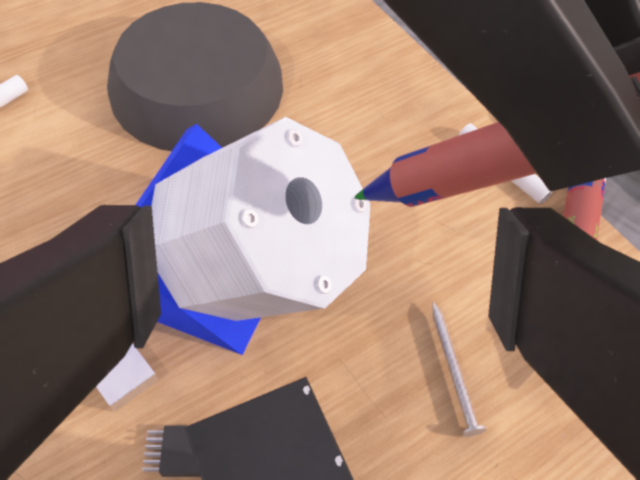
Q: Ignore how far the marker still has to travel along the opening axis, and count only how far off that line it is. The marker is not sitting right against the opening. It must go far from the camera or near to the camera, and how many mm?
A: Near to the camera, by 2.4 mm.

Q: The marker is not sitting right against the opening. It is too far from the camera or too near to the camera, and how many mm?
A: Too far from the camera, by 2.4 mm.

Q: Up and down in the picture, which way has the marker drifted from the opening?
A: Down
